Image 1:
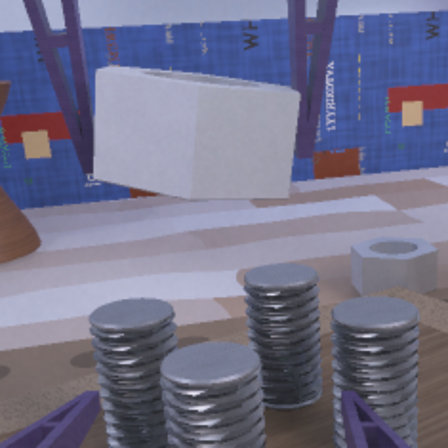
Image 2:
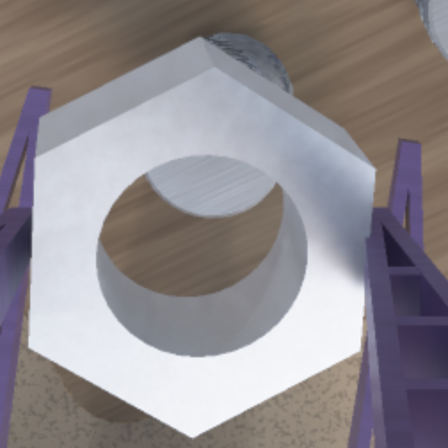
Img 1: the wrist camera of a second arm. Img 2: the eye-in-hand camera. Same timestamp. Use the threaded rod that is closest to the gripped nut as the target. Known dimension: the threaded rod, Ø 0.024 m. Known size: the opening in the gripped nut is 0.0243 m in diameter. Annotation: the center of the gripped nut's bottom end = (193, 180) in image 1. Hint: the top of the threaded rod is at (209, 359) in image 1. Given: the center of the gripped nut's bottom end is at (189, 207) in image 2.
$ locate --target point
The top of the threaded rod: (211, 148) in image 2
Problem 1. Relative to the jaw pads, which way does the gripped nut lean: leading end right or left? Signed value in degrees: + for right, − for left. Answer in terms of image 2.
-9
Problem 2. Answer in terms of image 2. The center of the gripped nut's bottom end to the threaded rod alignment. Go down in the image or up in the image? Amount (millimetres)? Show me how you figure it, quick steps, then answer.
Leading end at (189, 207), threaded rod at (211, 148)
Gap along the axis ≈ 40.7 mm
Pushed straight on, it lands at (213, 135)
Its miss has a component of 13.3 px up in the image
Scale that way ≈ 6.25 px/mm
Offset = 13.3 / 6.25 = 2.1 mm
=> 2.1 mm down
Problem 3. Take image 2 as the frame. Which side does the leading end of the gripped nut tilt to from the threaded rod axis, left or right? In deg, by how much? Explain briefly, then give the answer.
Leading end at (189, 207)
20 mm back along its center line: (202, 256)
If it were straight, that would be at (174, 255)
The difference has a component of 28.6 px right
At about 8.74 px/mm, that's 28.6 / 8.74 = 3.3 mm
Its back end leans asin(3.3 / 20) = 9° that way, so its leading end points left
=> 9° left
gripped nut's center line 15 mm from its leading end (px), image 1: (199, 106)
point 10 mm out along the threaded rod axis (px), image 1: (206, 319)
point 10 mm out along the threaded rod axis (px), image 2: (206, 164)
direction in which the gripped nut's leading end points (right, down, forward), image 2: [-0.16, -0.22, 0.96]
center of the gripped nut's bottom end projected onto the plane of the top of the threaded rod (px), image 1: (210, 356)
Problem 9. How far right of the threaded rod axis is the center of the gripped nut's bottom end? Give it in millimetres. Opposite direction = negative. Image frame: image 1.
0.2
